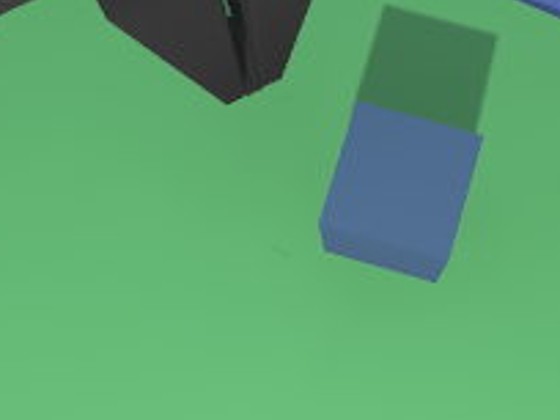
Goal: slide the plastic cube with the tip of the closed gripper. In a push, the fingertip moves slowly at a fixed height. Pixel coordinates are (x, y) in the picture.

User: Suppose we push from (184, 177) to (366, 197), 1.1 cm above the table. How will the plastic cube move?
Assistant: It slides along with almost no turn.
